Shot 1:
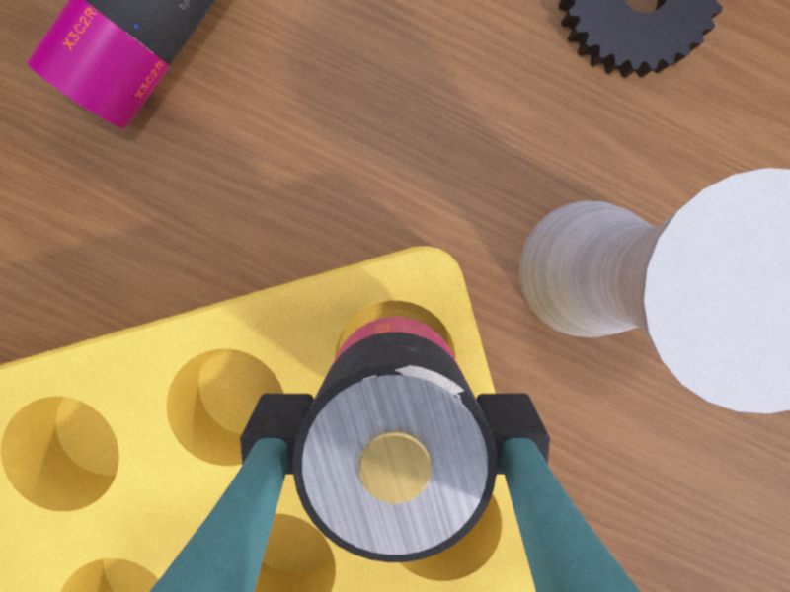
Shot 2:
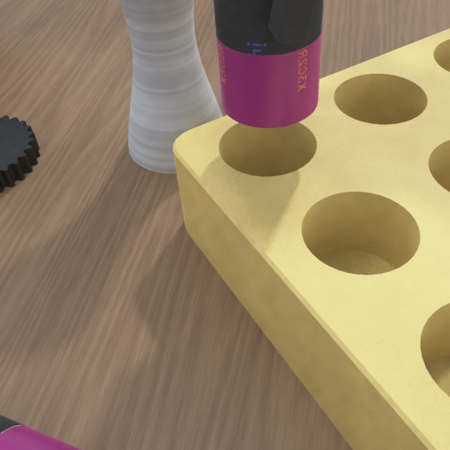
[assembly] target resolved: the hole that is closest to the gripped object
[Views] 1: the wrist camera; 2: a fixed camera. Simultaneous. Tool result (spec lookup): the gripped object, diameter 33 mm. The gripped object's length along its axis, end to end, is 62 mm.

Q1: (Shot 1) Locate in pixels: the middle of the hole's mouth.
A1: (395, 360)
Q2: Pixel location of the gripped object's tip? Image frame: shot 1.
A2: (394, 378)
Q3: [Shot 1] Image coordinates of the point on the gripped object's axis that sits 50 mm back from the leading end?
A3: (394, 442)
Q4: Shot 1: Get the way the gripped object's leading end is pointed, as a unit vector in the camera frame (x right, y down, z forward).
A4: [0.00, -0.09, 1.00]
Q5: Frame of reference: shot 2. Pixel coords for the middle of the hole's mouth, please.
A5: (267, 144)
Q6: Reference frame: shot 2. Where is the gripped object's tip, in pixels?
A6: (269, 100)
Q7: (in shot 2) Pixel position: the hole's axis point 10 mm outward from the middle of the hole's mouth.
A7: (267, 122)
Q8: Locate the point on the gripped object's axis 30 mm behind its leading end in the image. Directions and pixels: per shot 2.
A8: (268, 17)
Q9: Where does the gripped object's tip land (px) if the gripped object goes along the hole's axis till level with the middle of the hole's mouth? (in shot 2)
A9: (270, 144)
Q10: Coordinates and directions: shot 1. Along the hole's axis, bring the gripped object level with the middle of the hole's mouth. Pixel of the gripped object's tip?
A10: (395, 364)
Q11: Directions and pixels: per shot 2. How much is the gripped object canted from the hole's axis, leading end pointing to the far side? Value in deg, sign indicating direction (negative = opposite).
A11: 0
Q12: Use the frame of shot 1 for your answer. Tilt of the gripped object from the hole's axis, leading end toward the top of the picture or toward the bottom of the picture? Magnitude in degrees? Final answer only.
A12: 0°
